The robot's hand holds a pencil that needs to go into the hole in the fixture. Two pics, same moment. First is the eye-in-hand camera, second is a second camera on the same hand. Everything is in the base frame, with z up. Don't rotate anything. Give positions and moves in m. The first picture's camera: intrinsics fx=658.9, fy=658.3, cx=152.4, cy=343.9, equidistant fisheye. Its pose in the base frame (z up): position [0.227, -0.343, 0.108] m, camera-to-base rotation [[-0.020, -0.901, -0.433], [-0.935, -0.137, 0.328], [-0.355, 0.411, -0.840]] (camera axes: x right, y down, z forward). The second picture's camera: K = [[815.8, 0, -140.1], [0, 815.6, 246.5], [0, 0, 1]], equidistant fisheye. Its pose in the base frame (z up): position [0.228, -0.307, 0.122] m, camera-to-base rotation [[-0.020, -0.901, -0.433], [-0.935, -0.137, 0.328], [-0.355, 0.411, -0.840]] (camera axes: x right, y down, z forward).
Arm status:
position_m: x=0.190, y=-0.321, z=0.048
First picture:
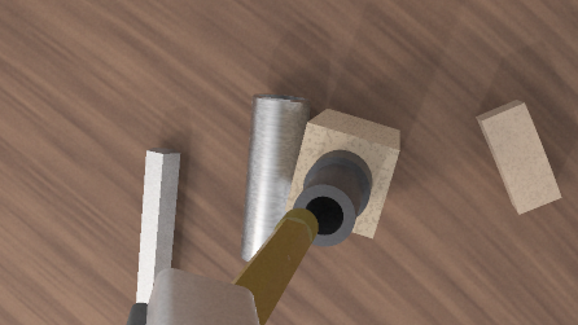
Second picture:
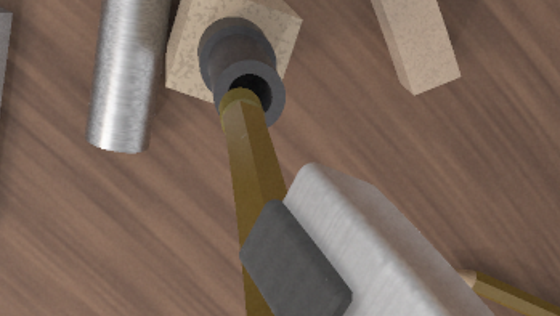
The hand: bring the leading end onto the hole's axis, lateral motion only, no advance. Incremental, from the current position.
x=-0.001, y=-0.003, z=0.000
